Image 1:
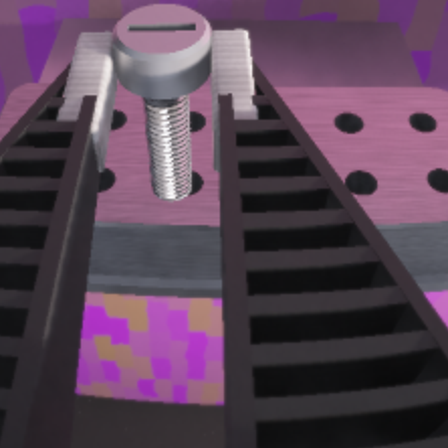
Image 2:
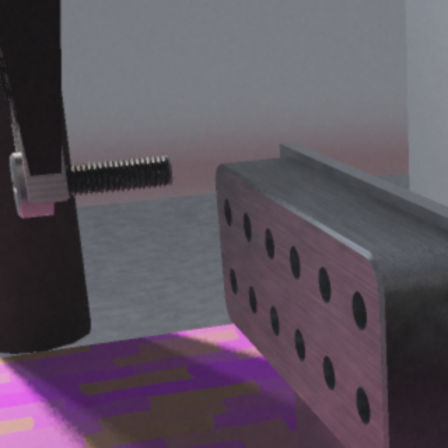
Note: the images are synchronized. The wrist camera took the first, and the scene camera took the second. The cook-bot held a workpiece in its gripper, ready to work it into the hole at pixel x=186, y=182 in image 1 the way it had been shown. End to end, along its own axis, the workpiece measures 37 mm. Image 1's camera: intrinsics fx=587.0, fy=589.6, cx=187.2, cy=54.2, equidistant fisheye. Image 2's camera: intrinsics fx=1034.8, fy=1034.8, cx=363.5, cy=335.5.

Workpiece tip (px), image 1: (171, 186)
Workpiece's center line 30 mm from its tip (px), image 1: (163, 63)
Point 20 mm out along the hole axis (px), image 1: (184, 128)
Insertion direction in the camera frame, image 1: [0.03, 0.80, 0.60]
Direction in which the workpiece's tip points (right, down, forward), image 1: [0.03, 0.80, 0.60]
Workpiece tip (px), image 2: (169, 170)
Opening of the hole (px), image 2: (295, 262)
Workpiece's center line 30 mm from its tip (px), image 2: (44, 183)
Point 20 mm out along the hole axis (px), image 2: (222, 272)
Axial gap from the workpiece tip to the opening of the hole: 31.2 mm
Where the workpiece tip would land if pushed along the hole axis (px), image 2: (289, 158)
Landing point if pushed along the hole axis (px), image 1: (177, 272)

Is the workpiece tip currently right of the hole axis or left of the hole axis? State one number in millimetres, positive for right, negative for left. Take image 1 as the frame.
-3.3

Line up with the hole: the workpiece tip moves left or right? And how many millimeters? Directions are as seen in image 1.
Right, 3.3 mm

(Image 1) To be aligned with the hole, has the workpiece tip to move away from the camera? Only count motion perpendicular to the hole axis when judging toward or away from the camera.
Yes

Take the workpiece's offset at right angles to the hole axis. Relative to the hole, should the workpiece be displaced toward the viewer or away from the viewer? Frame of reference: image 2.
Away from the viewer

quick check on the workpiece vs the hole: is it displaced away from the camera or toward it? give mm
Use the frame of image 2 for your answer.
toward the camera, 6.6 mm
